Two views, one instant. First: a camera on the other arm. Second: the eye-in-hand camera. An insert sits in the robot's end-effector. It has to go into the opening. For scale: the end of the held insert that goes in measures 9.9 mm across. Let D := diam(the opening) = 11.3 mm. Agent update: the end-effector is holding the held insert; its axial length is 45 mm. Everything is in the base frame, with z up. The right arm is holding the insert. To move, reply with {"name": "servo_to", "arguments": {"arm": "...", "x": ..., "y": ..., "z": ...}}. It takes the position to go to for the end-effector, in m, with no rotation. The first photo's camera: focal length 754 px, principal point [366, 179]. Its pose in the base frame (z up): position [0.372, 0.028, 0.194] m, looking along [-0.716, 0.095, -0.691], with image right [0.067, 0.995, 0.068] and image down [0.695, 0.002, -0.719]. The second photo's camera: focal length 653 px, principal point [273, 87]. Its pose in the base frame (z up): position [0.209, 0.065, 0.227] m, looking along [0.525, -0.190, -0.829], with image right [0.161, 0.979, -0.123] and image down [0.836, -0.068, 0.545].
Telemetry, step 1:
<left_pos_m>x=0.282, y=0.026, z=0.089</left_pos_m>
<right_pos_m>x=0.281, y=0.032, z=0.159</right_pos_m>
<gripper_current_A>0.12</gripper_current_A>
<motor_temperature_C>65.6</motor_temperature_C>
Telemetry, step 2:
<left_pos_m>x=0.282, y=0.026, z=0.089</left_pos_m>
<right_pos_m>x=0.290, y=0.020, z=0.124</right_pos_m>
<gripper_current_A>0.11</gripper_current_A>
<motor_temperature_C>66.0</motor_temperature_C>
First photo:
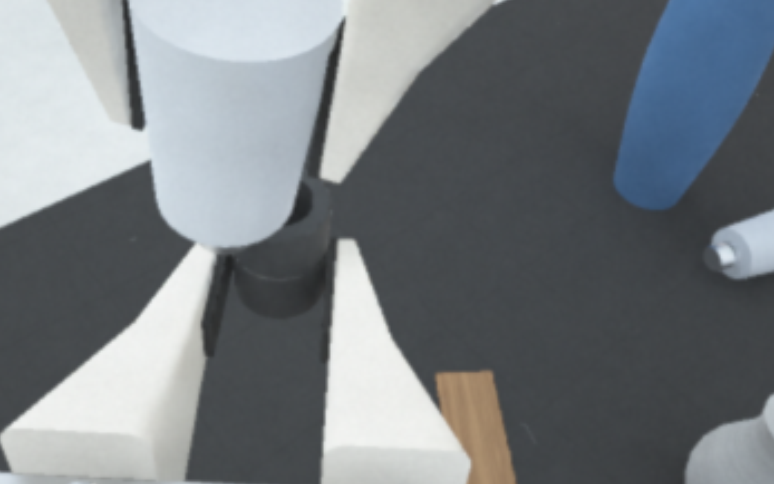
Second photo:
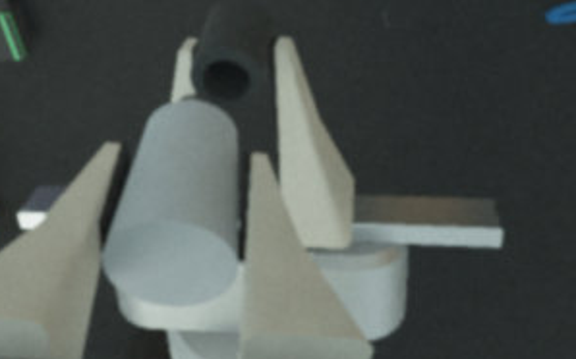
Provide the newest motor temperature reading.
66.0 C
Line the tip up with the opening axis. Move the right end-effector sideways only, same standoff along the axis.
{"name": "servo_to", "arguments": {"arm": "right", "x": 0.283, "y": 0.029, "z": 0.124}}
